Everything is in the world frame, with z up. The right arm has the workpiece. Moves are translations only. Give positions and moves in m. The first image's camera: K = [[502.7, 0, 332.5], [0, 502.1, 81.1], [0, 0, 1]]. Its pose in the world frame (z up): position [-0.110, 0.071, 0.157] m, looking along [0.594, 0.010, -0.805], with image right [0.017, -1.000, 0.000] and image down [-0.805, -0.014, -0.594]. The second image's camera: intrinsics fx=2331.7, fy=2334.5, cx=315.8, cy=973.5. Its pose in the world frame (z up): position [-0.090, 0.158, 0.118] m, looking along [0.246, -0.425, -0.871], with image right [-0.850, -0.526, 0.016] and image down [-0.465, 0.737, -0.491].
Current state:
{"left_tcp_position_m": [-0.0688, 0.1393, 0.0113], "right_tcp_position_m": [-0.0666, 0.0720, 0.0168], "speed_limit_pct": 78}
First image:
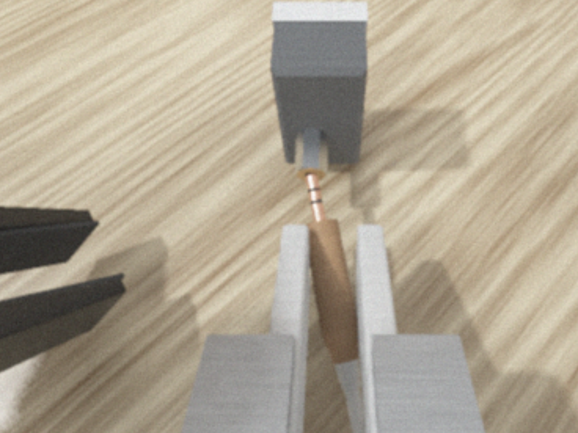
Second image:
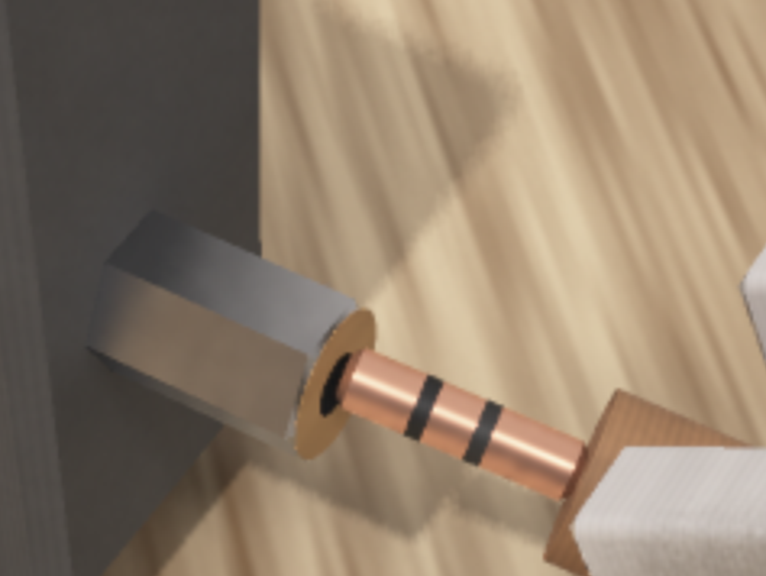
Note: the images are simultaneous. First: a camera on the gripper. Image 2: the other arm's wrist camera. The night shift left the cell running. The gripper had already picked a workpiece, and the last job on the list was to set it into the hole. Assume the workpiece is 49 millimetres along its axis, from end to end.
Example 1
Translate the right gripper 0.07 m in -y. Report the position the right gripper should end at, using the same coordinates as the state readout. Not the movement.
[-0.0666, 0.0020, 0.0168]
